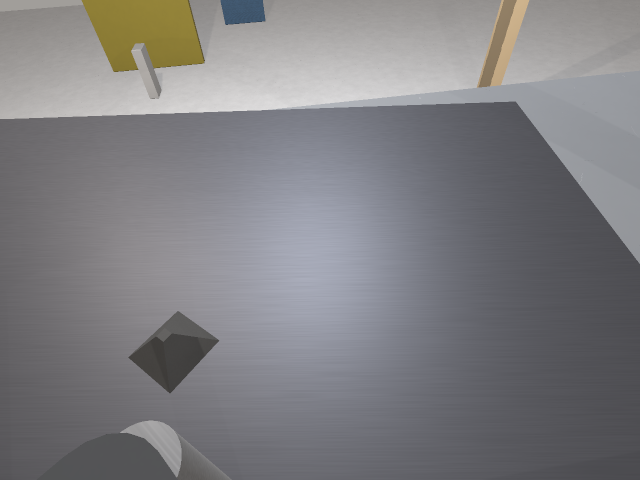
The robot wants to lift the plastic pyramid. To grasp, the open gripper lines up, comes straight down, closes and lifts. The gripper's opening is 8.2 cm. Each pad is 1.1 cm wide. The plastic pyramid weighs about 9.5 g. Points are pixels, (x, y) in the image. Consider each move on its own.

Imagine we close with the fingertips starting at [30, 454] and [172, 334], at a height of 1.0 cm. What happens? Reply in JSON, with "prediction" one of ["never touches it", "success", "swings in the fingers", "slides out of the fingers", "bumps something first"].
{"prediction": "bumps something first"}

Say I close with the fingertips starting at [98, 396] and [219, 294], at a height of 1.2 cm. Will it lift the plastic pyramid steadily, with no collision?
No
